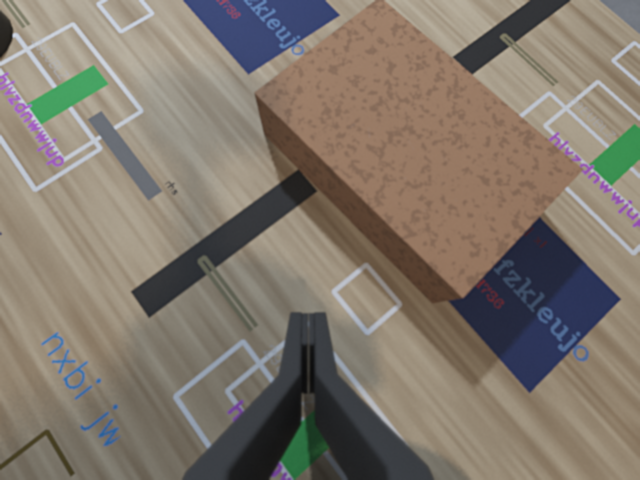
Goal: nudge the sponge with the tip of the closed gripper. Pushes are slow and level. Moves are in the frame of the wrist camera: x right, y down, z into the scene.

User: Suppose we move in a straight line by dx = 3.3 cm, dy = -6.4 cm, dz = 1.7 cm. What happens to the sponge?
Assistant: It slides along with almost no turn.
